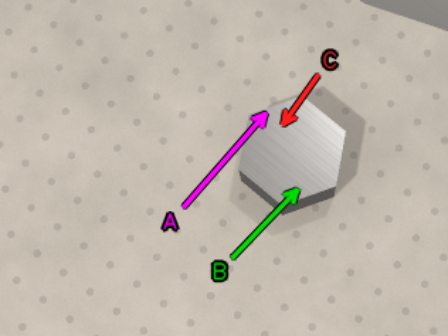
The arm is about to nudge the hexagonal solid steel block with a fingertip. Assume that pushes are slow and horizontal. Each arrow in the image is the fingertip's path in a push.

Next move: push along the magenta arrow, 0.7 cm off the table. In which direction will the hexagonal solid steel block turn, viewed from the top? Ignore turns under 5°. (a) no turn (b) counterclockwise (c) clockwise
c
